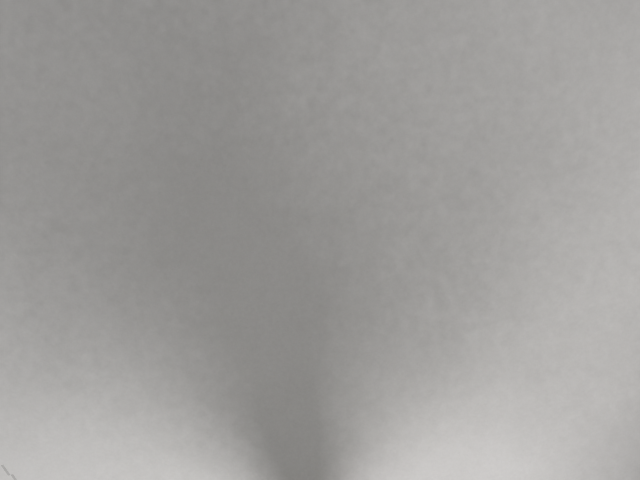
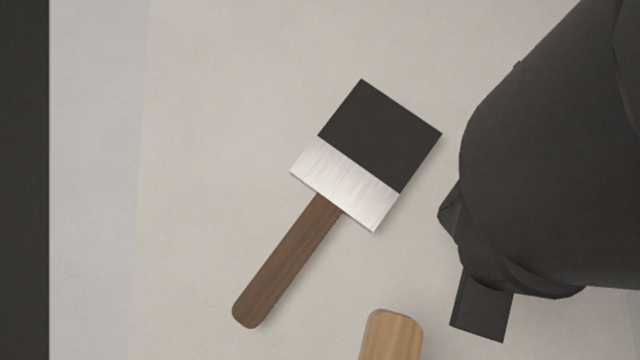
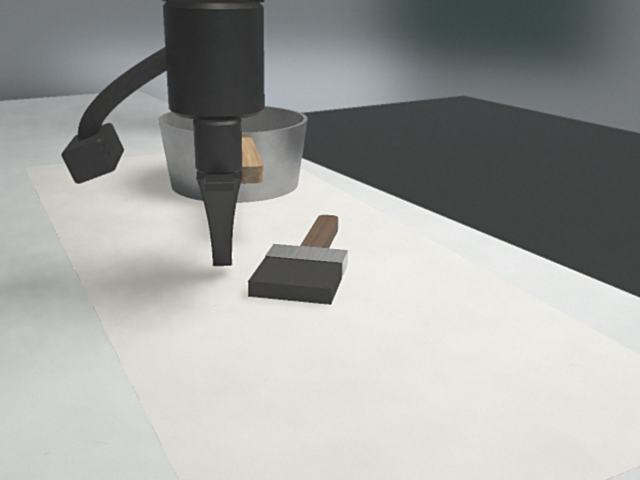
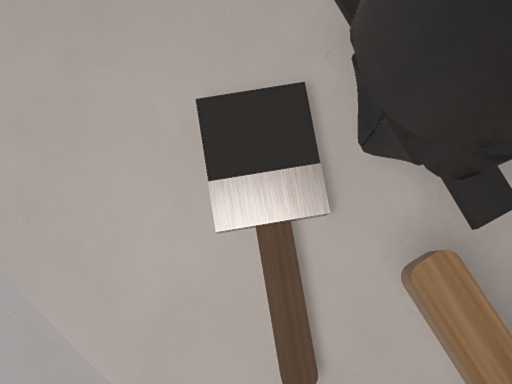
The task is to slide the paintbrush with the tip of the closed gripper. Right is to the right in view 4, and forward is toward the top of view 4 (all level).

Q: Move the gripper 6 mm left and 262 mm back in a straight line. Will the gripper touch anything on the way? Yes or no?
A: Yes
